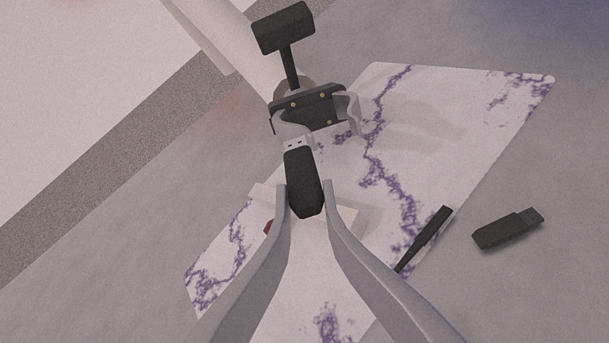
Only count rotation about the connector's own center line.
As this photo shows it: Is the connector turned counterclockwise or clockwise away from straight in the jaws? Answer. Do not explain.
Counterclockwise
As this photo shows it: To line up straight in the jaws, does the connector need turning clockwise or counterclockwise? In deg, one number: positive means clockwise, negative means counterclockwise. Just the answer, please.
11.9
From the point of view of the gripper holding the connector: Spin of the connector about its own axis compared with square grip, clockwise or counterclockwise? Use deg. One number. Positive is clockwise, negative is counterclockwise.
-11.9
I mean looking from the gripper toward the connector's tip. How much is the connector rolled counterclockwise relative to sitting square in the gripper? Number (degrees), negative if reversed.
11.9
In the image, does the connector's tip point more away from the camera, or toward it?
Away
